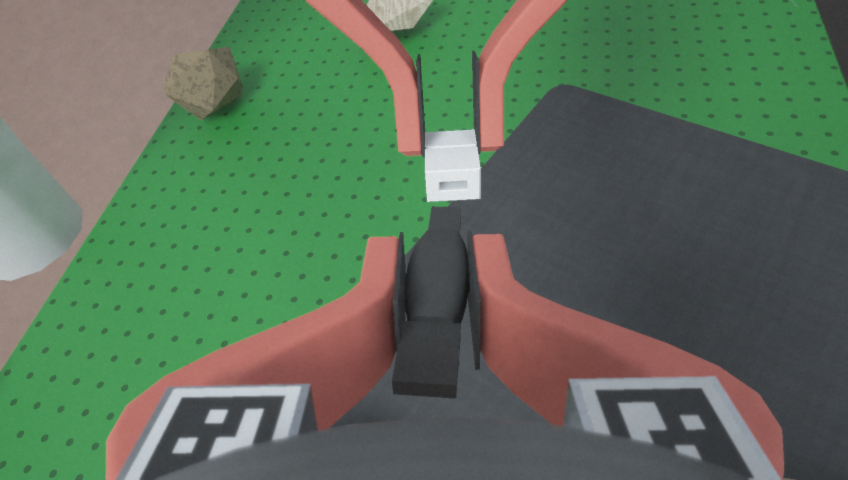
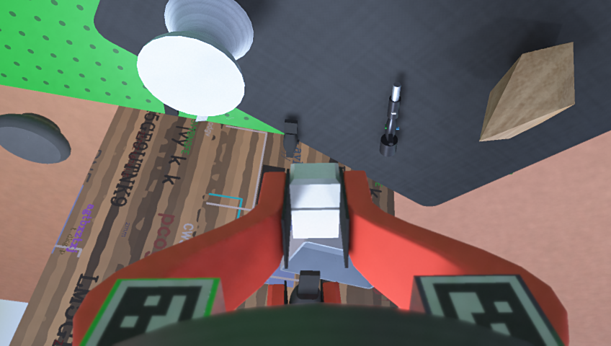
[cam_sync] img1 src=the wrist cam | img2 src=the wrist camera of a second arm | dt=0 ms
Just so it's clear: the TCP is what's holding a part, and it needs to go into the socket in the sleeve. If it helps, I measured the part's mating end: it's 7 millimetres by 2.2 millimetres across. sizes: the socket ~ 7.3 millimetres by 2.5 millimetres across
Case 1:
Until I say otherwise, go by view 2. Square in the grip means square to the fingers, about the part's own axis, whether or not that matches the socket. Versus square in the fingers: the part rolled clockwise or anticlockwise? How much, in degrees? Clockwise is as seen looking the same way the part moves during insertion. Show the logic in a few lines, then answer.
Across its tip, its midline runs from (300, 272) to (320, 273)
Square in the fingers, that would run from (300, 272) to (320, 273)
So it's rolled about 0°
So: 0°

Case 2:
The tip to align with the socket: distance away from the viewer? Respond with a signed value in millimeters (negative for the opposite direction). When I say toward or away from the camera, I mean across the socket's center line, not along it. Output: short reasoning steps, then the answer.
View 2: tip at (310, 272), socket at (315, 227)
View 1: tip at (446, 210), socket at (453, 186)
Let g be the gap along the axis, d the offset away from view 2's camera, and s the offset to the right in view 2
s ≈ -2.2 mm
In view 2 it looks 15.4 mm out along the axis: 0.68 g - 0.73 d - 0.01 s = 15.4
In view 1 it looks 5.5 mm out along the axis: 0.52 g + 0.85 d + 0.03 s = 5.5
Solving: g = 17.9 mm, d = -4.4 mm
So: 4.4

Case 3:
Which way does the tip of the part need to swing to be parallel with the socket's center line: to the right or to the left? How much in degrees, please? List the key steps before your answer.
Tip at (310, 272)
10 mm back along its center line: (307, 288)
If it were straight, that would be at (310, 290)
The difference has a component of 2.9 px to the left
At about 2.77 px/mm, that's 2.9 / 2.77 = 1.0 mm
Its tail end leans asin(1.0 / 10) = 6° that way, so its tip points to the right
So: Left, 6°

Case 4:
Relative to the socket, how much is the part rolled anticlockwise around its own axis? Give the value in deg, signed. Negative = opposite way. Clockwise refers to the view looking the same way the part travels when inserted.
-2

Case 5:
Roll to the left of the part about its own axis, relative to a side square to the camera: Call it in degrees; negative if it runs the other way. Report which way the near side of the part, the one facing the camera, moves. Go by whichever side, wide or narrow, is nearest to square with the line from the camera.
-9

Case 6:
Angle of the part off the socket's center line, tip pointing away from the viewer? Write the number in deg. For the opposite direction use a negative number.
-3

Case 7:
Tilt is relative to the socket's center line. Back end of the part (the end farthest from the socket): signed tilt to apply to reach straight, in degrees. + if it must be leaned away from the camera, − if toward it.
-3°
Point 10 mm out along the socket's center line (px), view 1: (454, 206)
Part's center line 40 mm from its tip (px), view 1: (429, 343)
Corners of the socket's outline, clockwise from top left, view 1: (439, 182), (467, 181), (467, 189), (439, 190)
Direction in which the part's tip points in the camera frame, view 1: [0.10, -0.64, 0.76]
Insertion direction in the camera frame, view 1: [0.00, -0.59, 0.80]
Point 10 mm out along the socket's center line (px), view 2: (315, 247)
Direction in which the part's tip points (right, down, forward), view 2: [0.08, -0.73, -0.67]
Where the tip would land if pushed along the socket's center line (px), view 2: (309, 238)
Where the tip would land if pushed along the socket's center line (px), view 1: (444, 171)
